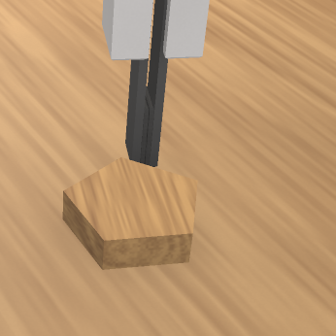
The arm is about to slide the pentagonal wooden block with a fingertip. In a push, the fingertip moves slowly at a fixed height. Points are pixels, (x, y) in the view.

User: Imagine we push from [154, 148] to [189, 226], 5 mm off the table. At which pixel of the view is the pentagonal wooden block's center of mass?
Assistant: [134, 213]

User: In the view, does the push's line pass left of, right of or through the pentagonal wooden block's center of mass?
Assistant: Right of it

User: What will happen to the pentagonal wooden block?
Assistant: It slides, and turns clockwise by about 40° (seen from above).
